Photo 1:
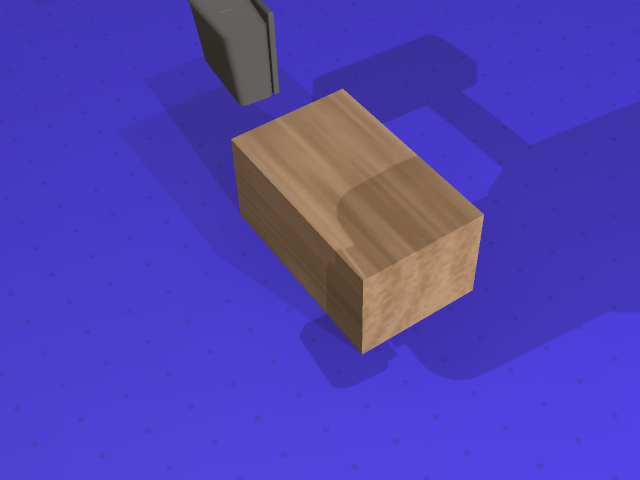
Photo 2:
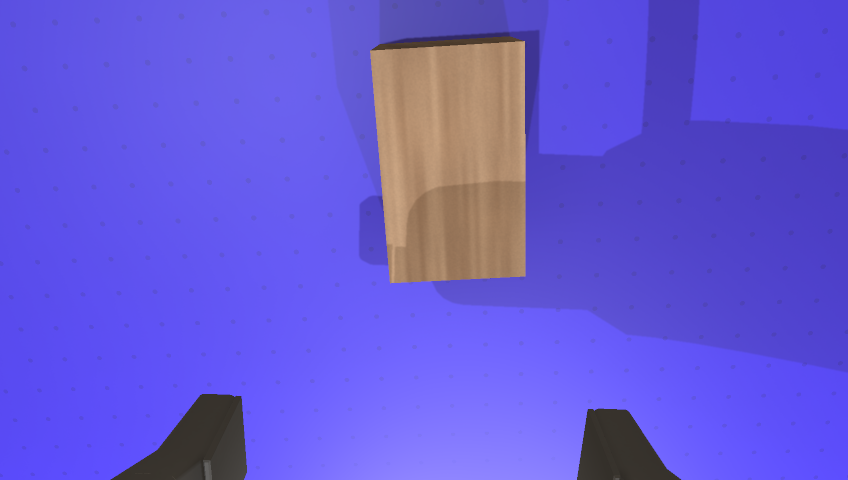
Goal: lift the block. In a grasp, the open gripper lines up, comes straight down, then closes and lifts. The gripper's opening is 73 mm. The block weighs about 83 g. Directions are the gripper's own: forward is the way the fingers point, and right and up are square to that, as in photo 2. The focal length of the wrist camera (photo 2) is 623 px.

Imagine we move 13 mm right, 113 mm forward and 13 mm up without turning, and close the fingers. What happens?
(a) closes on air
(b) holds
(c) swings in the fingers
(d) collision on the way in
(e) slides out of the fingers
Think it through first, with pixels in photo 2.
Open fingertips: [358, 217] and [551, 224]
Their height above the table: 12 mm
Way in: clear.
The fingers overlap it by 26 mm from their tips.
Width at the pads: 48 mm
Once gripped, the pads press on it about 5° from head-on.
Weight: about 83 g
Center of mass: [450, 157], 26 mm horizontally from the middle of where it's gripped
The pads can hold that.
Answer: b

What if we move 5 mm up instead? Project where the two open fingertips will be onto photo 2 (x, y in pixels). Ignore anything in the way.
[243, 414] and [584, 427]

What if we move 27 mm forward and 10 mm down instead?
[274, 400] and [551, 410]
